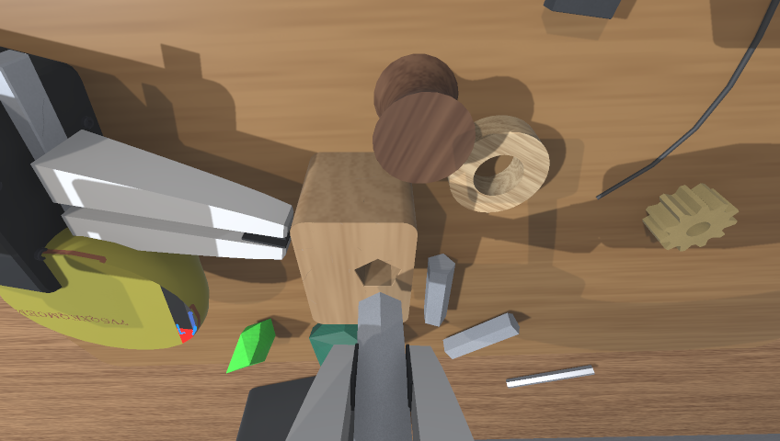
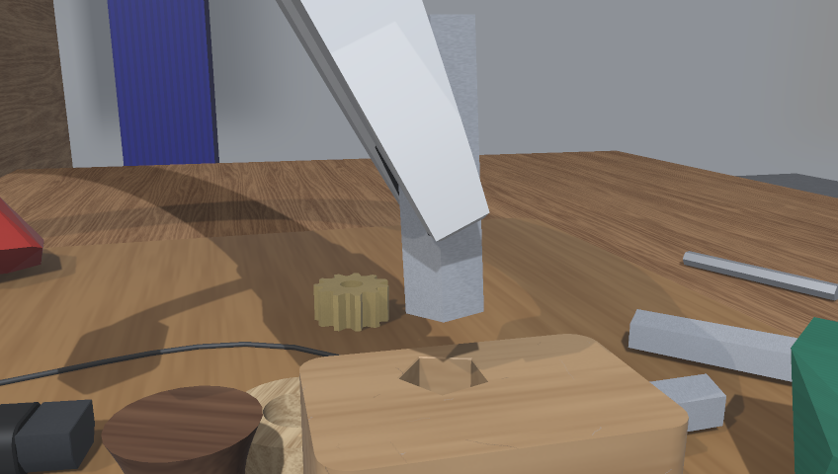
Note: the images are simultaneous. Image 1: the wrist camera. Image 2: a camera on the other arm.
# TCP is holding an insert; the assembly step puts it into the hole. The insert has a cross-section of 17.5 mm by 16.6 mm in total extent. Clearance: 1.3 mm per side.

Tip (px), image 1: [379, 305]
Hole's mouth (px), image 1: [377, 274]
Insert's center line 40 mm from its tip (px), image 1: [382, 409]
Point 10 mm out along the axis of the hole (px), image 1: [377, 293]
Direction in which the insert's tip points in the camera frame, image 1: [-0.04, -0.65, 0.76]
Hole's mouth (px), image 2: [443, 373]
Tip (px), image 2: [445, 308]
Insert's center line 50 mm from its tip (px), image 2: [435, 83]
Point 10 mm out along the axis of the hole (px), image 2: [444, 332]
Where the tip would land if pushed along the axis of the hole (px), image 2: [444, 371]
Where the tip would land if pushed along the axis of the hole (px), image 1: [380, 275]
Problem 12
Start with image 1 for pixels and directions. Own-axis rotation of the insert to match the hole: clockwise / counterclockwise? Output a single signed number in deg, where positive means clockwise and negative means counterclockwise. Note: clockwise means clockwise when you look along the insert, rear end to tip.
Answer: 0
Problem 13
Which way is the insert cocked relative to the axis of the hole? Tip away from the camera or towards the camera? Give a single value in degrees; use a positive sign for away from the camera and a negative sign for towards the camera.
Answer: 3
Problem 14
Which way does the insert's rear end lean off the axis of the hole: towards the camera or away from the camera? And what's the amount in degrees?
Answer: Towards, 3 deg
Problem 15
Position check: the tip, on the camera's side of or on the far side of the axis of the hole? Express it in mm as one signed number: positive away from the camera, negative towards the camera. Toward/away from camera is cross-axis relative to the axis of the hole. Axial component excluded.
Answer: 0.4
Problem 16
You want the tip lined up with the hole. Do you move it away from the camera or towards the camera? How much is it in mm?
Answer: Towards, 0.4 mm
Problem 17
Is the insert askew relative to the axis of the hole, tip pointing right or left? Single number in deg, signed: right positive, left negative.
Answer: -1
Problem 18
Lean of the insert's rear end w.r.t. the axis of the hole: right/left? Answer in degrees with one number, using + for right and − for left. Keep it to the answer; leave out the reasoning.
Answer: 1
